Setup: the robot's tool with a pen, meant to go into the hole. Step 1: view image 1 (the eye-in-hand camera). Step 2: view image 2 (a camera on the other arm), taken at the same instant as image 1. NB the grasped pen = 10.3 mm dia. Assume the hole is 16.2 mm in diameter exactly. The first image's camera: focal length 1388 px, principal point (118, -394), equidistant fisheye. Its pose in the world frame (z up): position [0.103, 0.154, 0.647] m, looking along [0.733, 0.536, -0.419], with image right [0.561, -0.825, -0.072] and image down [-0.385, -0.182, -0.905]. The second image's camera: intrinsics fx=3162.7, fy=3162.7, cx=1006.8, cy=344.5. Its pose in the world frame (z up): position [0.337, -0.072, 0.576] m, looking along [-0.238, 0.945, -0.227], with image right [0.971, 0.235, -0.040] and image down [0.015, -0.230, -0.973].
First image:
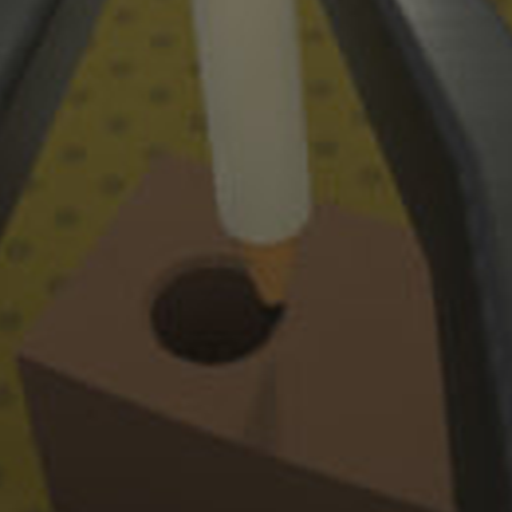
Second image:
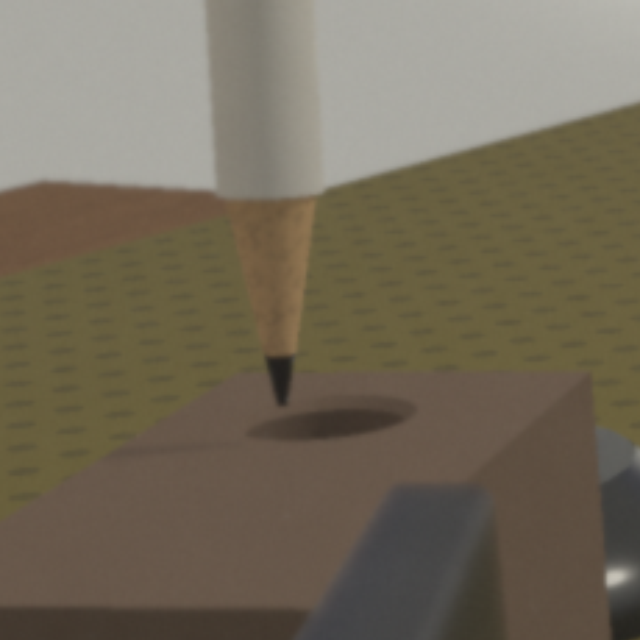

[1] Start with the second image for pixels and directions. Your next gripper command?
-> Swing the pen's top 2° left and 4° to the near side, pivoting on its lower end. Shift the pen 4.0 mm right and 8.1 mm to the far side. Then slide it straight in.
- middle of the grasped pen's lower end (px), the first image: (275, 320)
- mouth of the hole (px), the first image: (213, 309)
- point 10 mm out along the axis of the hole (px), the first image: (211, 263)
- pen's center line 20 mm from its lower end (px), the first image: (265, 216)
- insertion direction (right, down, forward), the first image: [0.07, 0.90, 0.42]
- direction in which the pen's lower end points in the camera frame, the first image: [0.13, 0.92, 0.38]
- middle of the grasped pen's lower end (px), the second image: (282, 406)
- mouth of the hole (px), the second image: (324, 417)
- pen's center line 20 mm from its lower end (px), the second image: (271, 204)
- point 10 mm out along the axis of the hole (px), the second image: (315, 321)
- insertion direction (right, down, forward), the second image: [0.04, 0.97, 0.23]
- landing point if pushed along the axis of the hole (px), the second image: (285, 440)
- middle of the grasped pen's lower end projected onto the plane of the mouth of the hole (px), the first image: (275, 336)
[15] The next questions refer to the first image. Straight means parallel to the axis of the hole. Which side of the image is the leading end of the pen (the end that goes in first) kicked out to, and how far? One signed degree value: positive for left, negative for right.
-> -3°
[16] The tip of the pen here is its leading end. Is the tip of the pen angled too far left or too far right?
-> Too far right
